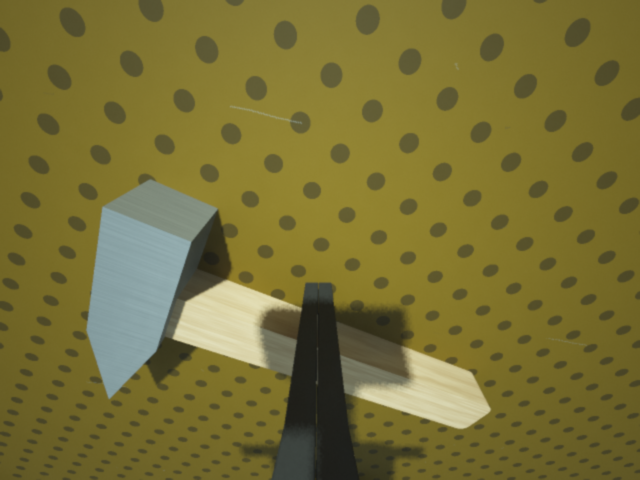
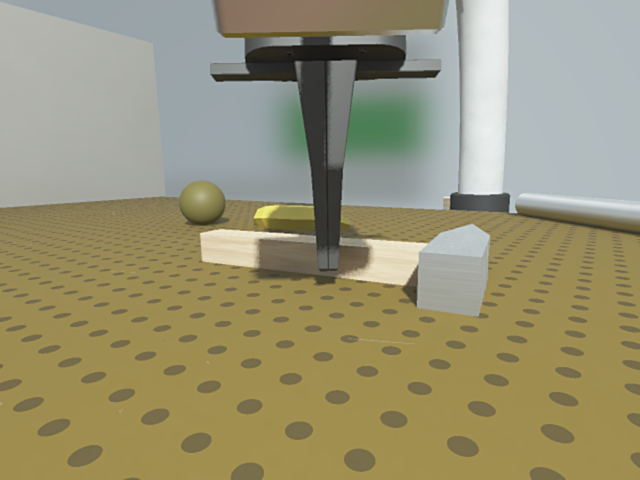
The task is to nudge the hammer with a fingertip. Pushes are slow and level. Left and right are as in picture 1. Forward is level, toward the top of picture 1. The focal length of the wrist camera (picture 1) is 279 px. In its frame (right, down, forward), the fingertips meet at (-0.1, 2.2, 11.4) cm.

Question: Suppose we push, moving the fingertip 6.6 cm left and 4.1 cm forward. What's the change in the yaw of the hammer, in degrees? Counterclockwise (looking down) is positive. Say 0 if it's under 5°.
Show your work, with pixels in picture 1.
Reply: The push goes from (318, 294) to (121, 200).
In picture 1, it goes mostly left.
The center of mass is at (170, 297). Projected to the push's height, it's at (173, 292).
The push's line passes above the center of mass.
Pushing left, above the center of mass, turns it counterclockwise.
Answer: 35
